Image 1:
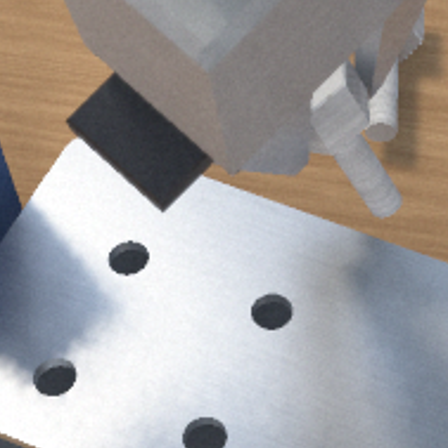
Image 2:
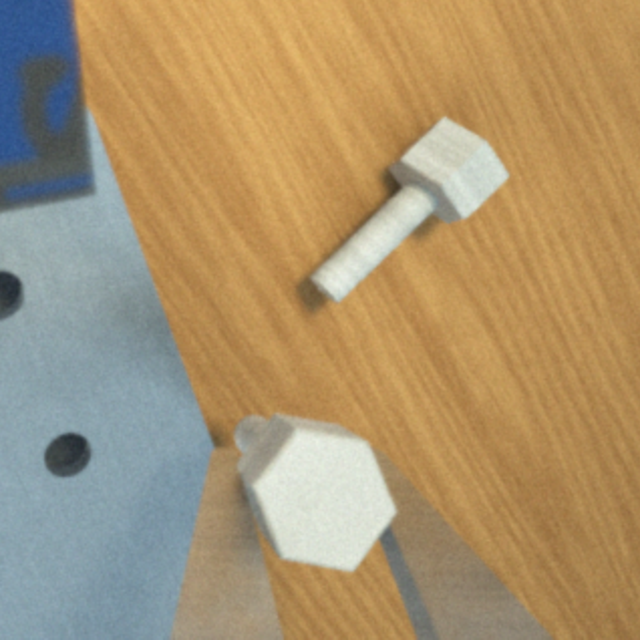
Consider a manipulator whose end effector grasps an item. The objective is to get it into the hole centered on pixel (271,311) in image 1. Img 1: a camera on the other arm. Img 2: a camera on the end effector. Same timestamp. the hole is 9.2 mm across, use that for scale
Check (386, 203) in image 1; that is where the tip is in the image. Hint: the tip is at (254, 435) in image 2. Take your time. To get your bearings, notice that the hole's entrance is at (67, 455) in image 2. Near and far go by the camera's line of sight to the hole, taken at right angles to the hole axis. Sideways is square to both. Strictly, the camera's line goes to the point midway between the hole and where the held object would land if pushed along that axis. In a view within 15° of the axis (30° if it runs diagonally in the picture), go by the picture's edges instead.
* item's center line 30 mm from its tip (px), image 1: (332, 122)
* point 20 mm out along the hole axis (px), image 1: (267, 263)
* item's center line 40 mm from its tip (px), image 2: (316, 492)
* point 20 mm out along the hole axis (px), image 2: (96, 522)
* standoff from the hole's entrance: 2.8 mm
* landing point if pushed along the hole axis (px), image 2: (247, 428)
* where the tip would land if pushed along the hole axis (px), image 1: (385, 210)

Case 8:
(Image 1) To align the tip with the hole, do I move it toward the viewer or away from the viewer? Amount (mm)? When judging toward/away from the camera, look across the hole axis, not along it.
toward, 26.4 mm

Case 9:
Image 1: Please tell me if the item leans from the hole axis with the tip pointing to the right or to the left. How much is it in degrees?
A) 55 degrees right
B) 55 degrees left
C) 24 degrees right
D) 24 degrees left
C

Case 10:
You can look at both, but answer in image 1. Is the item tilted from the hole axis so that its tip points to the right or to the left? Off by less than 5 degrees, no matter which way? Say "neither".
right

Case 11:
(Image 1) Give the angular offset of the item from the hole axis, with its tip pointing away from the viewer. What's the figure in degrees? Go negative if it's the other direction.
-5

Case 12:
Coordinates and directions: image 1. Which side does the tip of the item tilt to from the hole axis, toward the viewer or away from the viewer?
toward

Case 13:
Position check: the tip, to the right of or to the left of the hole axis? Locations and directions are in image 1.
right
